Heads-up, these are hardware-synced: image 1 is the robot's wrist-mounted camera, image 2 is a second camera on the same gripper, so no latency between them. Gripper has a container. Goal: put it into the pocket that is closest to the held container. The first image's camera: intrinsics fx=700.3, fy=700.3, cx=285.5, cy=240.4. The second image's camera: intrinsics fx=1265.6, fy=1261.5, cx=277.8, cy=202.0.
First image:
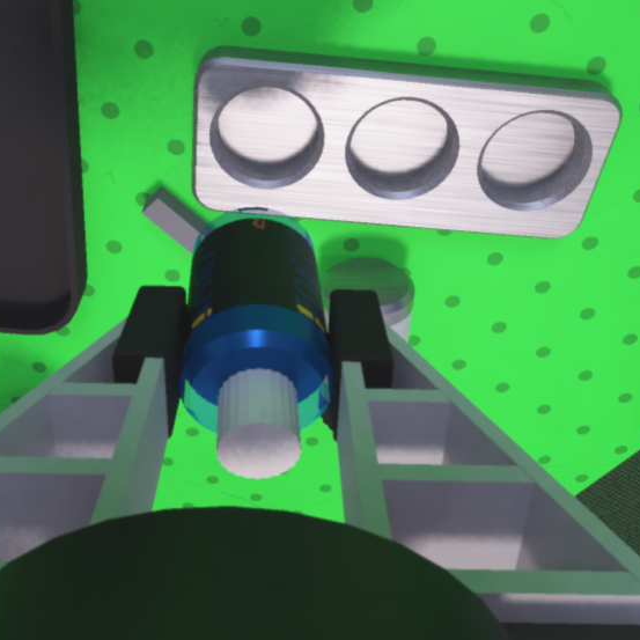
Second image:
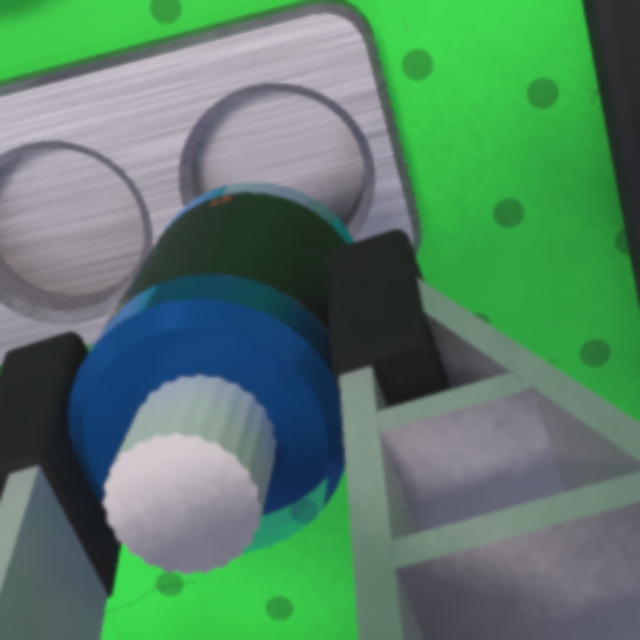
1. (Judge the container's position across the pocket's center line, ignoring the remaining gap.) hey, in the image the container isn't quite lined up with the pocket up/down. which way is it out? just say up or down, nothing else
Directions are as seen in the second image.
up
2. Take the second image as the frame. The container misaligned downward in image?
No
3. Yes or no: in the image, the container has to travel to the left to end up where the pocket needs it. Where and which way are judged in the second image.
Yes
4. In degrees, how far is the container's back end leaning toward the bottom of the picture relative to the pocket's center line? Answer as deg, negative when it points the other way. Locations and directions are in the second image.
1
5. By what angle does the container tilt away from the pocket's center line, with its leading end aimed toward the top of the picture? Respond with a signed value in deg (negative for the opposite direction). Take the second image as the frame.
1
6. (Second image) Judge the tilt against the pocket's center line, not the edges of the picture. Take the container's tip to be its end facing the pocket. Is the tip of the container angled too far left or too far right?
Too far right
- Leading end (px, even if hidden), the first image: [253, 254]
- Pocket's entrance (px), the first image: [267, 138]
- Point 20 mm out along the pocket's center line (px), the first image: [265, 170]
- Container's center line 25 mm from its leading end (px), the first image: [255, 325]
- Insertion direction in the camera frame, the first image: [0.00, -0.56, 0.83]
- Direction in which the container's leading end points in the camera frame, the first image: [-0.05, -0.56, 0.83]
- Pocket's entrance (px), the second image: [276, 180]
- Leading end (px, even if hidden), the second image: [259, 280]
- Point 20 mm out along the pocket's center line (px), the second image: [269, 212]
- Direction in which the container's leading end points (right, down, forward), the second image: [0.11, -0.29, 0.95]
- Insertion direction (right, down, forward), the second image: [0.05, -0.27, 0.96]
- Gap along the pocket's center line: 57.9 mm
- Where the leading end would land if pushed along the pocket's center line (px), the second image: [282, 169]
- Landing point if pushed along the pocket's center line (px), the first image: [261, 143]
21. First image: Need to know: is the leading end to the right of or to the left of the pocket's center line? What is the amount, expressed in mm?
1.4 mm left
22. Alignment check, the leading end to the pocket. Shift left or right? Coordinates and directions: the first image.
Right
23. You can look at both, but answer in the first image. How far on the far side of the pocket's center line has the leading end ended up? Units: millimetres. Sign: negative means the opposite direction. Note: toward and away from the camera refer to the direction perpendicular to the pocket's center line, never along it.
1.5
